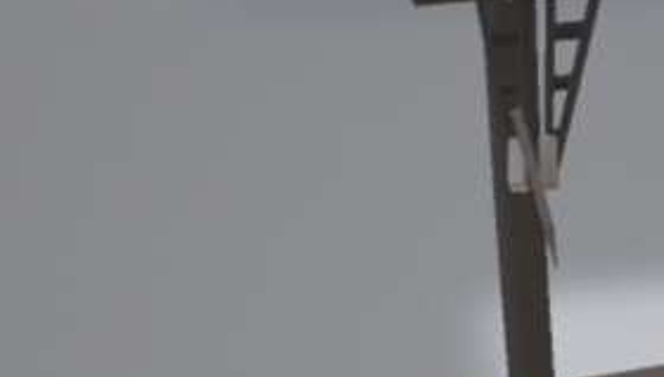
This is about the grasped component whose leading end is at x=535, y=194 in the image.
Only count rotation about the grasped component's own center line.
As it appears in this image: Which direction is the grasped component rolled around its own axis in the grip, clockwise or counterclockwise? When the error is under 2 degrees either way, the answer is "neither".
counterclockwise
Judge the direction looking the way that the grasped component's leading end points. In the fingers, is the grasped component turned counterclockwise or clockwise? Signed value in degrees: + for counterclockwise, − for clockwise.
-11
